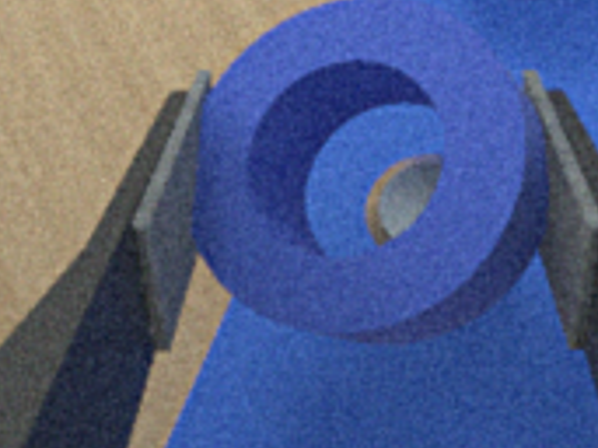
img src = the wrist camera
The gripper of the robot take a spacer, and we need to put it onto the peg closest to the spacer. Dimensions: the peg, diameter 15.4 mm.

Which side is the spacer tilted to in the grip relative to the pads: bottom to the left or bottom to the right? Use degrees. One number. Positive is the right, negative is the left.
22
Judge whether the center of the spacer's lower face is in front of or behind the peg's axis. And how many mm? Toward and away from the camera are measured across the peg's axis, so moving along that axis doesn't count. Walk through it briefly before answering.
Bottom at (391, 188), peg at (425, 204)
Gap along the axis ≈ 5.2 mm
Pushed straight on, it lands at (398, 202)
Its miss has a component of 11.1 px away from the viewer
Scale that way ≈ 7.41 px/mm
Offset = 11.1 / 7.41 = 1.5 mm
So: 1.5 mm behind
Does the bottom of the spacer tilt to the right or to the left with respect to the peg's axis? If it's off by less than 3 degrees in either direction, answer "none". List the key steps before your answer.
Bottom at (391, 188)
10 mm back along its center line: (357, 166)
If it were straight, that would be at (378, 158)
The difference has a component of 22.1 px to the left
At about 9.42 px/mm, that's 22.1 / 9.42 = 2.3 mm
Its top leans asin(2.3 / 10) = 13° that way, so its bottom points to the right
So: right
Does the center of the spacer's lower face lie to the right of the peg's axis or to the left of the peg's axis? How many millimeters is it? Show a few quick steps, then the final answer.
Bottom at (391, 188), peg at (425, 204)
Gap along the axis ≈ 5.2 mm
Pushed straight on, it lands at (398, 202)
Its miss has a component of 25.0 px to the left
Scale that way ≈ 8.3 px/mm
Offset = 25.0 / 8.3 = 3.0 mm
So: 3.0 mm left
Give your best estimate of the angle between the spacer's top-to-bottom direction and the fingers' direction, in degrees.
54
